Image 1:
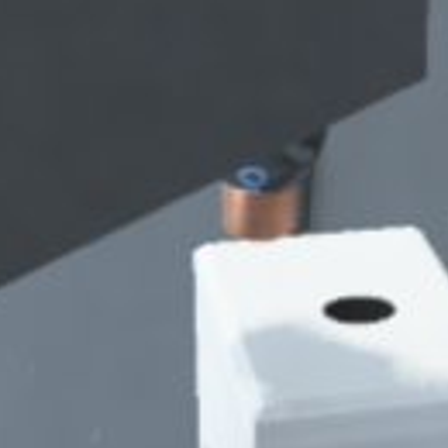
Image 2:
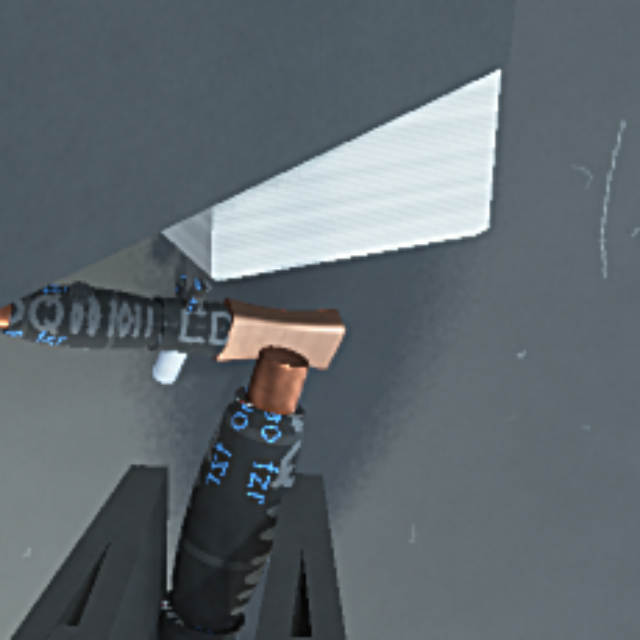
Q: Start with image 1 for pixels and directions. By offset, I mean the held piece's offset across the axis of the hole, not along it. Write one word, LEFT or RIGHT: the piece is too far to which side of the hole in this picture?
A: LEFT
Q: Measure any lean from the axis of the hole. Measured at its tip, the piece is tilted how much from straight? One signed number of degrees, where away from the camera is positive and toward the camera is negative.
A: +16°
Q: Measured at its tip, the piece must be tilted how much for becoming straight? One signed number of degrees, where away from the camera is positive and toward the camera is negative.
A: -16°
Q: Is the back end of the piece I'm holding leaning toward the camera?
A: Yes.
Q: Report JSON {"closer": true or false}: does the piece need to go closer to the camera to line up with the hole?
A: {"closer": false}
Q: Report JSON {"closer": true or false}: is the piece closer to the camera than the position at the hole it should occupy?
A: {"closer": true}
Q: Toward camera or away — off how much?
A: 6.6 mm toward the camera.
